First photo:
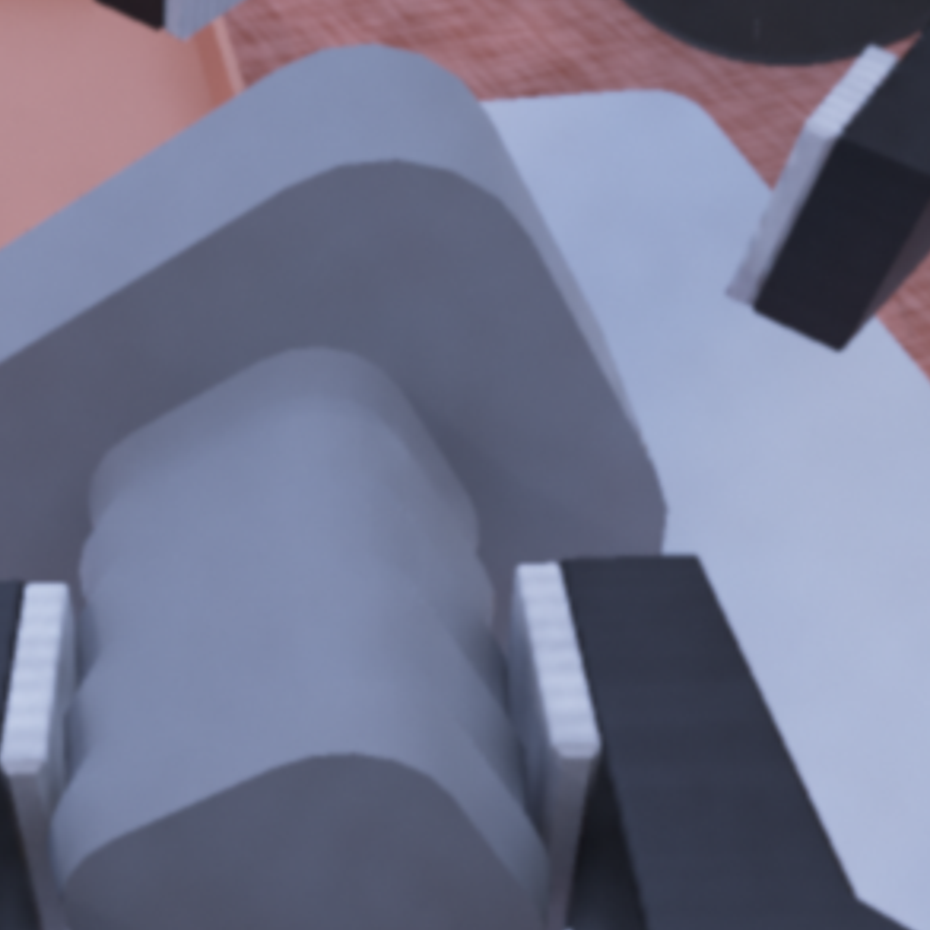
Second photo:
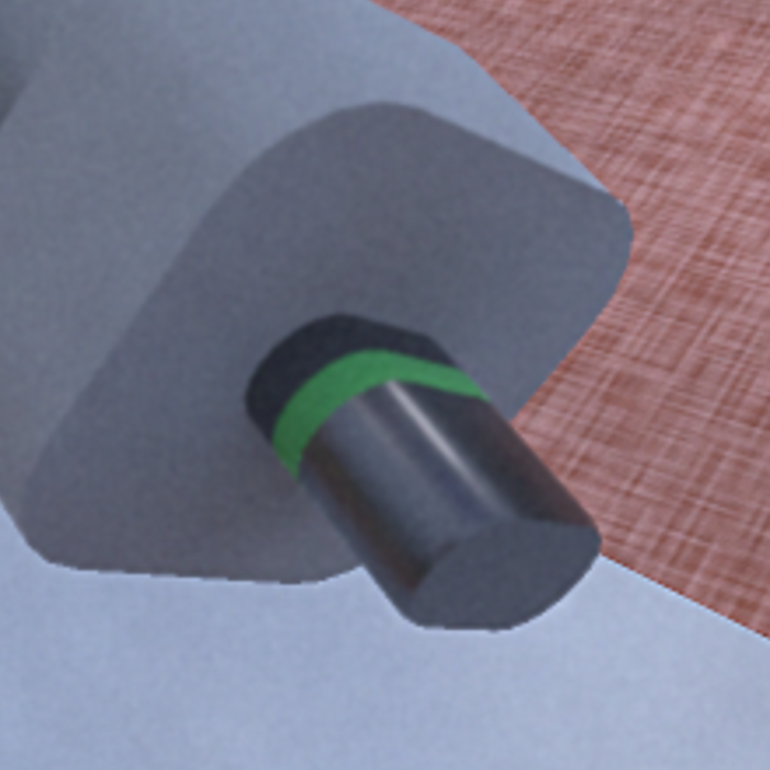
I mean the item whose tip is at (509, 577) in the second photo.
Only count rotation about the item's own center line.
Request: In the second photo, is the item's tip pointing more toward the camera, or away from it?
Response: Toward

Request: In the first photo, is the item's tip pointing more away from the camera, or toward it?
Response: Away

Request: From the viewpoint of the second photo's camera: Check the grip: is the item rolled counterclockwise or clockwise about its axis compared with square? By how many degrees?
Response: Clockwise, 29 deg
